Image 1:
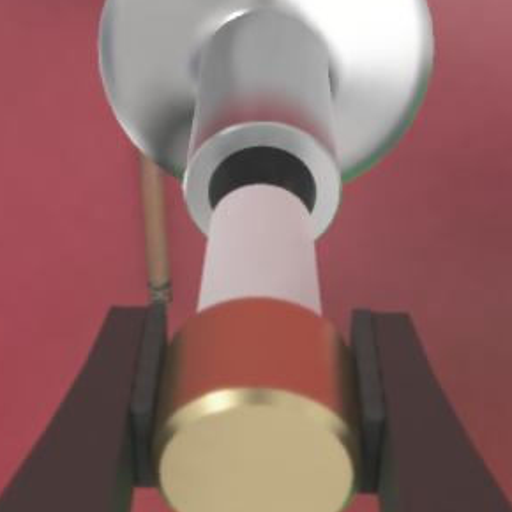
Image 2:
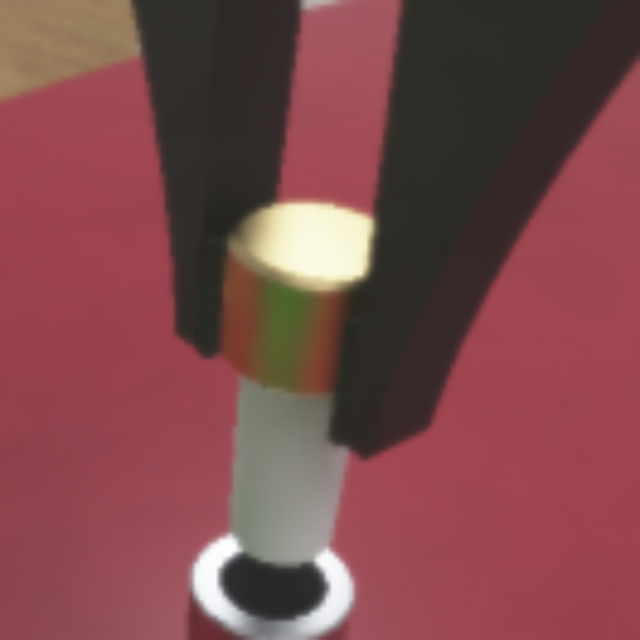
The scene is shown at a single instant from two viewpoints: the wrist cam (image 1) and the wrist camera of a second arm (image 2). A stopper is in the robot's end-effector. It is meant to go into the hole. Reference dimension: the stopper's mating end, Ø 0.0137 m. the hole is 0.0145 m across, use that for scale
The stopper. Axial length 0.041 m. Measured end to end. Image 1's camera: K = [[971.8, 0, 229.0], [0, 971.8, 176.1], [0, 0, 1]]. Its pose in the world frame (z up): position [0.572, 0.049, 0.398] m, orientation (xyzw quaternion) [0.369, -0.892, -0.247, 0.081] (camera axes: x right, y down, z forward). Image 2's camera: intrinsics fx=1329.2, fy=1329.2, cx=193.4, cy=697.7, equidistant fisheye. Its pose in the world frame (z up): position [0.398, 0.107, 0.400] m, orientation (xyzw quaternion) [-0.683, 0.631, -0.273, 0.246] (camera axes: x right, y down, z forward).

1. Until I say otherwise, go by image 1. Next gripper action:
It's lined up and straight, so slide it straight in.
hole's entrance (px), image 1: (262, 193)
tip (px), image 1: (261, 228)
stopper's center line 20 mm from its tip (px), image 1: (258, 330)
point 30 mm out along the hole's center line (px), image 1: (259, 340)
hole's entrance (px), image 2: (273, 581)
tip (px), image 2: (280, 531)
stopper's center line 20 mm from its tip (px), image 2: (298, 397)
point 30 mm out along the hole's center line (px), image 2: (300, 386)
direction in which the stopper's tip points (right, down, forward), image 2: [-0.06, 0.68, 0.73]
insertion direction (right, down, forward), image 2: [-0.06, 0.68, 0.73]
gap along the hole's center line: 0.84 cm
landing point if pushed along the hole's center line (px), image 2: (273, 581)
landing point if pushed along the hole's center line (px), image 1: (261, 193)

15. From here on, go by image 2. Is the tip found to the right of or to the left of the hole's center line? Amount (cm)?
0.00 cm

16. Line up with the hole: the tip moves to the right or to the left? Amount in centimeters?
0.00 cm
